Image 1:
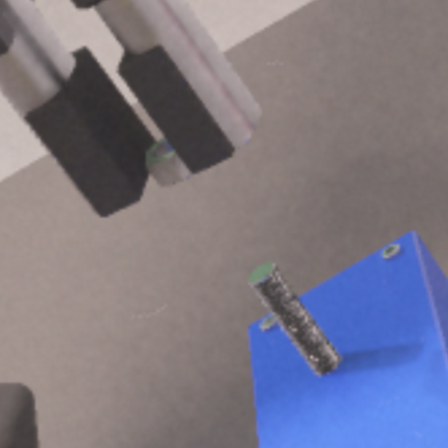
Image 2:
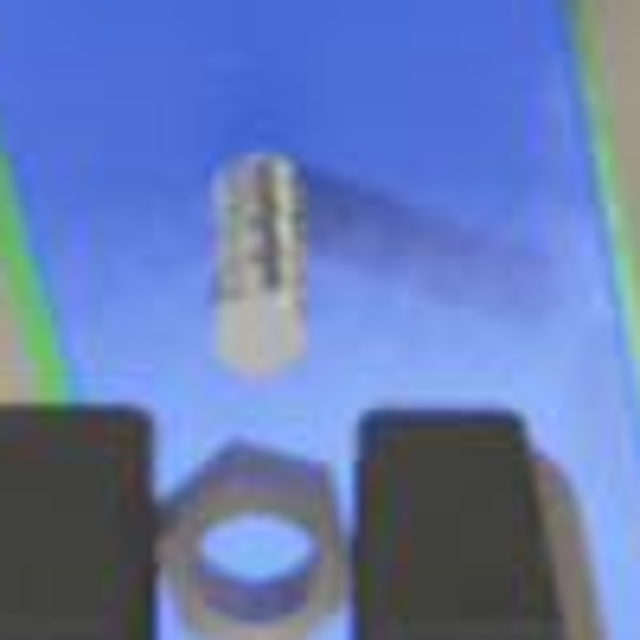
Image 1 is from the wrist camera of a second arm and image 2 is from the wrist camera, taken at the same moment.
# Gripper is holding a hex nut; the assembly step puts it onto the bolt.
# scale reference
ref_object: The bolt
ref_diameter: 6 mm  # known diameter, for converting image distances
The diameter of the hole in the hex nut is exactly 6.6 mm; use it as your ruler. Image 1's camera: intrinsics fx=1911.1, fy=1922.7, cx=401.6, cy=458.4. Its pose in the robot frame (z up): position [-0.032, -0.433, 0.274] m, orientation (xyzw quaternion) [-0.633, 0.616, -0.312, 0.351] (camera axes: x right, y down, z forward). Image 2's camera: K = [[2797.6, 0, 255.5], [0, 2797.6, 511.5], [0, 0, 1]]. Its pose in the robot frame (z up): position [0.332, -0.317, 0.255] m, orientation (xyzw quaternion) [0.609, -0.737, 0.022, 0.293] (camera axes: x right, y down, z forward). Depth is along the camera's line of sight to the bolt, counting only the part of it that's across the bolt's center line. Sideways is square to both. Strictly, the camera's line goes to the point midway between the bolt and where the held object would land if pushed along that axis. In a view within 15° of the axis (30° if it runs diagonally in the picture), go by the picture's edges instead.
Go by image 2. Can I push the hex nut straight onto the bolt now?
Yes. It's lined up and straight, so slide it straight on.
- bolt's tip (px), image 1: (260, 272)
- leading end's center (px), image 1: (184, 168)
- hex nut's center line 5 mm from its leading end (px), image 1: (168, 145)
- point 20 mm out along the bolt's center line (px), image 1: (199, 188)
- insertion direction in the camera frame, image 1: [0.50, 0.68, 0.53]
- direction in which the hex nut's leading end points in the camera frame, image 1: [0.50, 0.68, 0.53]
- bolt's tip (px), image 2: (257, 335)
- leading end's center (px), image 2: (256, 525)
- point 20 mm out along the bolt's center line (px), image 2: (255, 486)
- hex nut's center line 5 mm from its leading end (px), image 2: (255, 570)
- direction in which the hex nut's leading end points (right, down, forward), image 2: [0.00, -0.48, 0.88]
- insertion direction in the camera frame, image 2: [0.00, -0.48, 0.88]
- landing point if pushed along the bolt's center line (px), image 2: (257, 333)
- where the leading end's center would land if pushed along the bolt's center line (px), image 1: (260, 272)
